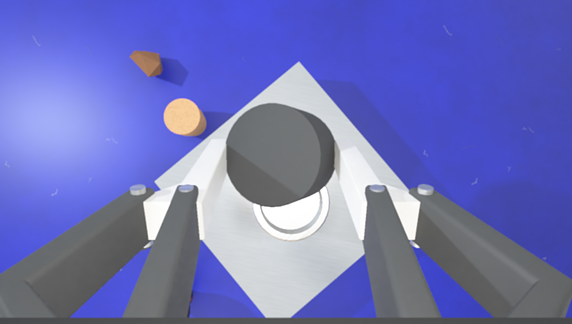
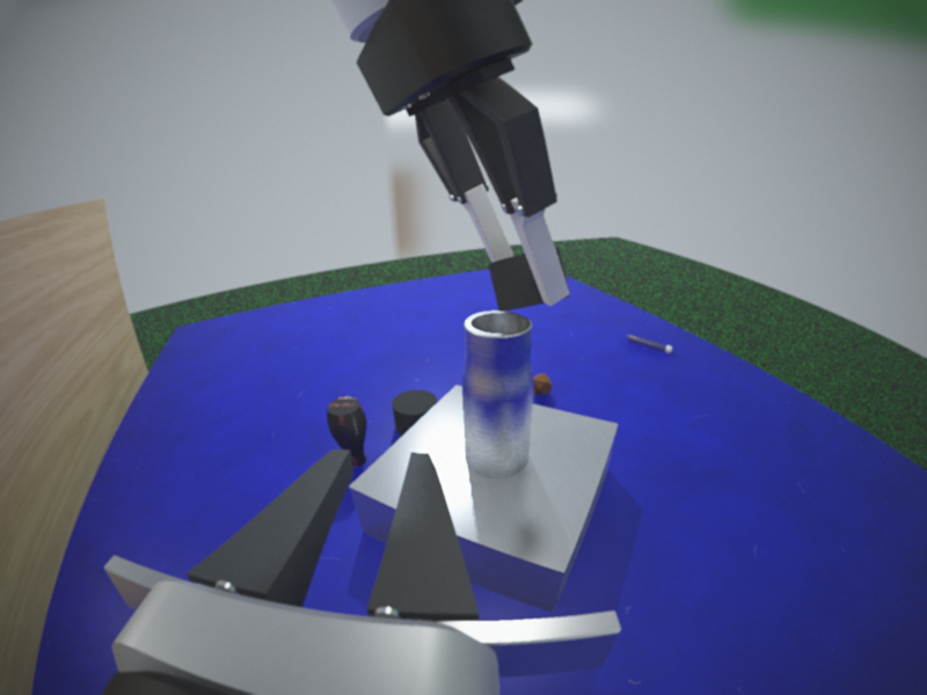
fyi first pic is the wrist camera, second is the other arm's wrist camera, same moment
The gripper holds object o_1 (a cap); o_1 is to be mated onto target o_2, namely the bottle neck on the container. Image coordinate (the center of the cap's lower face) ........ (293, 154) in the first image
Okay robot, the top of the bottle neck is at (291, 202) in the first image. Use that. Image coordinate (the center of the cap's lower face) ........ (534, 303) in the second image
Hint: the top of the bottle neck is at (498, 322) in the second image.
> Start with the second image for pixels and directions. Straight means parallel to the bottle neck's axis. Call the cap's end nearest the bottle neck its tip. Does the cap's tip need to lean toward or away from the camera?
It needs to lean away from the camera.

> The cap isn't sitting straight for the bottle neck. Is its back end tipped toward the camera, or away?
Away

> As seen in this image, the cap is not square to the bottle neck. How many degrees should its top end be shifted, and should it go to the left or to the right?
13.5 degrees, to the right

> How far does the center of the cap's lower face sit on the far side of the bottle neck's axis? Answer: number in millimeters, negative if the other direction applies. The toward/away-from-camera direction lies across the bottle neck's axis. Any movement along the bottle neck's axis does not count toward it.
10.8

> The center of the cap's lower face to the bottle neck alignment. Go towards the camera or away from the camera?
towards

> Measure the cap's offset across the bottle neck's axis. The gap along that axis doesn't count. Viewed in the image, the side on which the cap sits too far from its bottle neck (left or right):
Right

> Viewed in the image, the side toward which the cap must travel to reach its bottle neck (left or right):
Left
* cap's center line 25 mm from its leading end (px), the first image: (273, 155)
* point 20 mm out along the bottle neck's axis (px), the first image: (292, 205)
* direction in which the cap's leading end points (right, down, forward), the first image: [0.37, -0.01, 0.93]
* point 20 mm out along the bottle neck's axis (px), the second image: (498, 290)
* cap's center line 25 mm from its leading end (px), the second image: (525, 263)
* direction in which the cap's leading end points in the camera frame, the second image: [0.22, 0.97, 0.11]
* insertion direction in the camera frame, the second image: [0.03, 0.90, 0.43]
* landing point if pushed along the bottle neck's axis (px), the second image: (533, 316)
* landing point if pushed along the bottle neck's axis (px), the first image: (292, 155)

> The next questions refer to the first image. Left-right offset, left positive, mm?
-0.9 mm

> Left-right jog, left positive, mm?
0.9 mm
